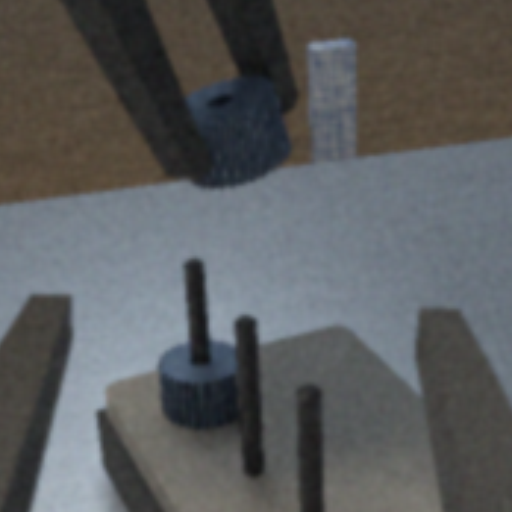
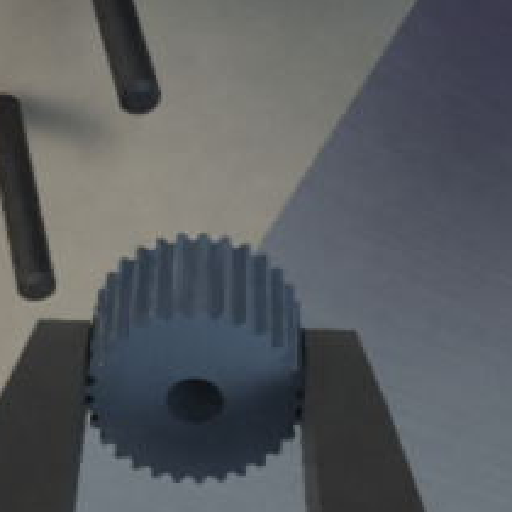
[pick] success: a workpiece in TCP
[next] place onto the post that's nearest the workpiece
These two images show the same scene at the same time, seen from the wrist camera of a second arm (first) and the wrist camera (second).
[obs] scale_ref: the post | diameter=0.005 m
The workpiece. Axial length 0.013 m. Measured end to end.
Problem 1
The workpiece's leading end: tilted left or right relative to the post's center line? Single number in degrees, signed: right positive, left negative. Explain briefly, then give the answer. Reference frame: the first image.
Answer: Leading end at [241, 162]
10 mm back along its center line: [225, 116]
If it were straight, that would be at [238, 113]
The difference has a component of 13.2 px left
At about 5.22 px/mm, that's 13.2 / 5.22 = 2.5 mm
Its tail end leans asin(2.5 / 10) = 14° that way, so its leading end points right
Final answer: 14
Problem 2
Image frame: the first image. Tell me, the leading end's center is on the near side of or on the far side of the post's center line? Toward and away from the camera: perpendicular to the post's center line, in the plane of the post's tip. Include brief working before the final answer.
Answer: The first image: leading end at [241, 162], post at [245, 318]
The second image: leading end at [197, 319], post at [141, 102]
Let g be the gap along the axis, d the offset away from the first image's camera, and s the offset to the right in the first image
s ≈ 0.8 mm
In the first image it looks 30.5 mm out along the axis: 0.88 g + 0.48 d = 30.5
In the second image it looks -0.6 mm across the axis (right is positive): 0.86 d + 0.5 s = -0.6
Solving: g = 35.3 mm, d = -1.2 mm
Final answer: near side
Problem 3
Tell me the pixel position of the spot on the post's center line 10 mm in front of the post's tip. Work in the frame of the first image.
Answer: [243, 275]
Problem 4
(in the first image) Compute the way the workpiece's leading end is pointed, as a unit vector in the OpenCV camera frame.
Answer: [0.29, 0.81, 0.51]
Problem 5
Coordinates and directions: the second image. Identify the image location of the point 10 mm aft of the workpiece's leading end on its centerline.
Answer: [195, 379]
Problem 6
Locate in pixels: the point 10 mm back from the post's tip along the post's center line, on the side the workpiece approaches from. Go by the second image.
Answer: [156, 155]
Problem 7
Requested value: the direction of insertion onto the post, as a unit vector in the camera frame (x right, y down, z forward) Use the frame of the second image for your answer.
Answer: [-0.20, -0.69, 0.69]
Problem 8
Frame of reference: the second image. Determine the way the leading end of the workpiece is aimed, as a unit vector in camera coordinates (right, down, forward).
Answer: [0.01, -0.59, 0.81]
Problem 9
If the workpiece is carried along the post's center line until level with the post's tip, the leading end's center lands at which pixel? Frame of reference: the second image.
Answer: [138, 112]
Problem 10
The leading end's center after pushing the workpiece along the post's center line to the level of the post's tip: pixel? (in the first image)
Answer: [249, 320]
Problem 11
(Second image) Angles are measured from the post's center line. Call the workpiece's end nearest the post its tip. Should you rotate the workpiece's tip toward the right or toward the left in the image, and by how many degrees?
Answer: Toward the left, 10°
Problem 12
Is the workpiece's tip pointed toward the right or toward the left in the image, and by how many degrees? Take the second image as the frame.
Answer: Toward the right, 10°
